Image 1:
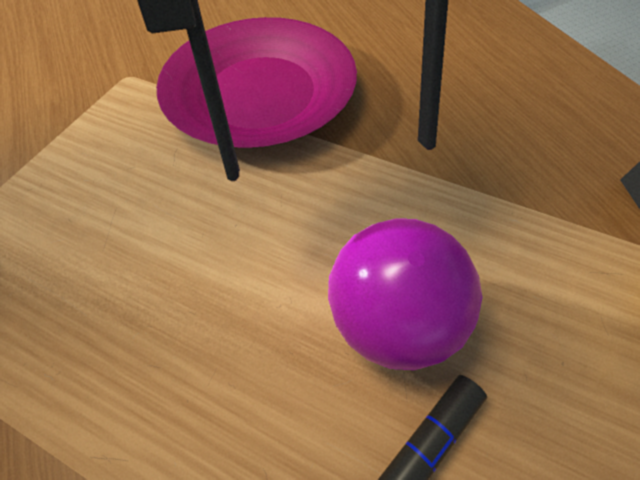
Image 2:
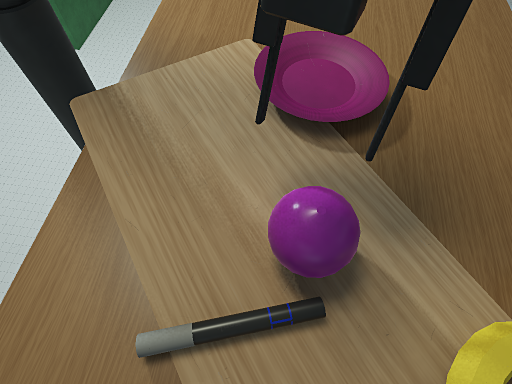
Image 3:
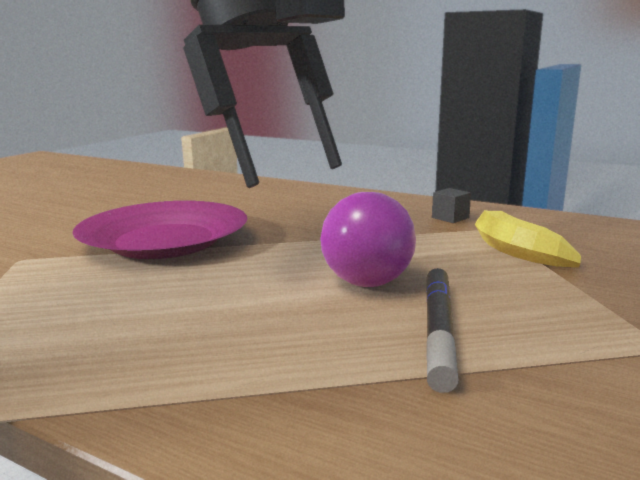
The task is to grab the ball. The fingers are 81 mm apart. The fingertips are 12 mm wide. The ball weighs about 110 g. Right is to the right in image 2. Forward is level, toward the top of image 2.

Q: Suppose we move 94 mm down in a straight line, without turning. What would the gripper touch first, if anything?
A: The table
